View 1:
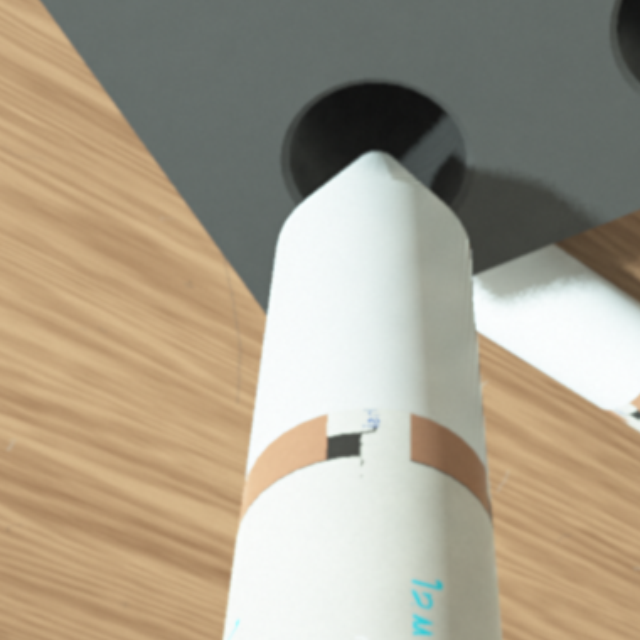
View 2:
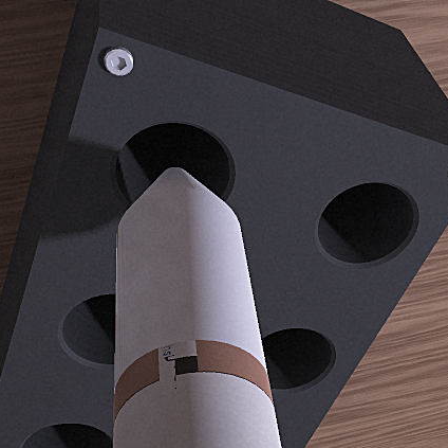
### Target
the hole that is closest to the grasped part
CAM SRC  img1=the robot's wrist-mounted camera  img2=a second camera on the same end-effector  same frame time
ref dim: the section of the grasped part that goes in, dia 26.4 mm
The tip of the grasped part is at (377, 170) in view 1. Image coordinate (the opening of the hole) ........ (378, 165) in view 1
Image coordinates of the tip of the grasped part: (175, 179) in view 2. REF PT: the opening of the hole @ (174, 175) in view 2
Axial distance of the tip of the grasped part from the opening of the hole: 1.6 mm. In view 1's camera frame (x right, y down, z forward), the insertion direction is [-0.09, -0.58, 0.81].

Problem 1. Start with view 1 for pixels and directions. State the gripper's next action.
It's lined up and straight, so guide it straight in.
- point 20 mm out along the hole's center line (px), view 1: (375, 237)
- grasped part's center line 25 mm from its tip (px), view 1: (374, 266)
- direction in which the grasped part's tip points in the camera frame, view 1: [-0.09, -0.59, 0.80]
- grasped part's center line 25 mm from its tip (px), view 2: (180, 242)
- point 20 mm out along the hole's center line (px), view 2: (179, 224)
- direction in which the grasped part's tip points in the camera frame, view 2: [-0.21, -0.65, 0.73]
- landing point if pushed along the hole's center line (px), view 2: (174, 175)
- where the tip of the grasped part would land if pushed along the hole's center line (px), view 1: (377, 165)

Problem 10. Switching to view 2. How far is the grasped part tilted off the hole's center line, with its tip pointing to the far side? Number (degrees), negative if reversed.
0

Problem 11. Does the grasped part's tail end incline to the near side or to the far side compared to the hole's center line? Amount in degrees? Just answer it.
0°
